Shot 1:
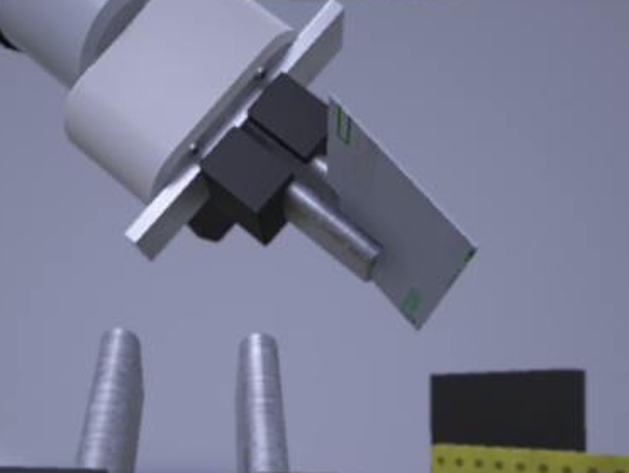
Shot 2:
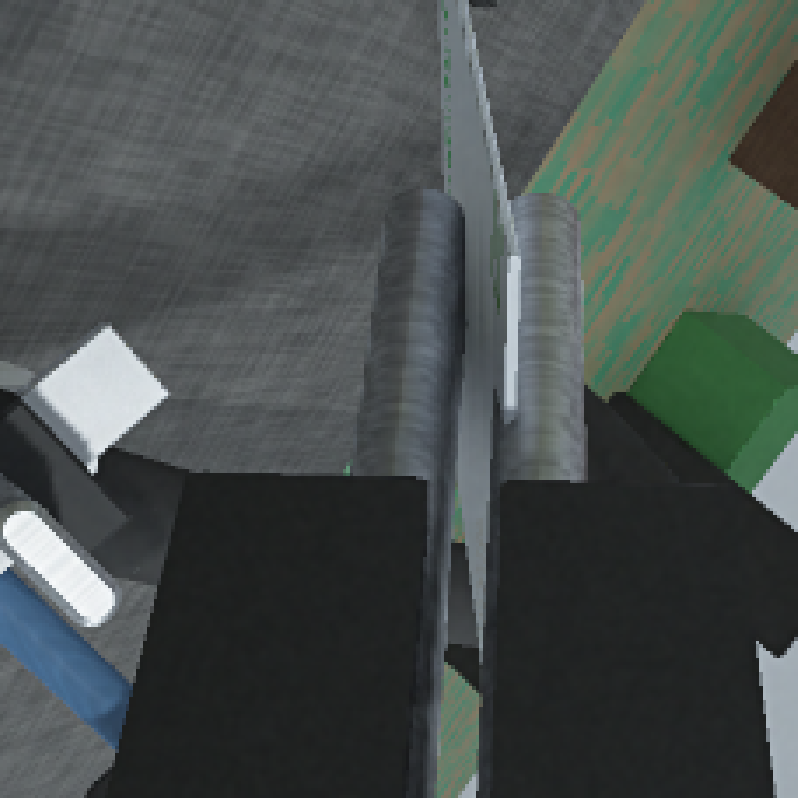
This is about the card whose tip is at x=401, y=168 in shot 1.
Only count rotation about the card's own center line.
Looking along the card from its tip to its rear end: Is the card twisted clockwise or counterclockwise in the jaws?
Clockwise

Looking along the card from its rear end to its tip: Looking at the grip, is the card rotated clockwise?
No

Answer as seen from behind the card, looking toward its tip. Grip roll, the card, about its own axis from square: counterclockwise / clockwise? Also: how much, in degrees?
9.2 degrees counterclockwise

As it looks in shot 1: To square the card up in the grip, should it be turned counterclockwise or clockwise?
Counterclockwise
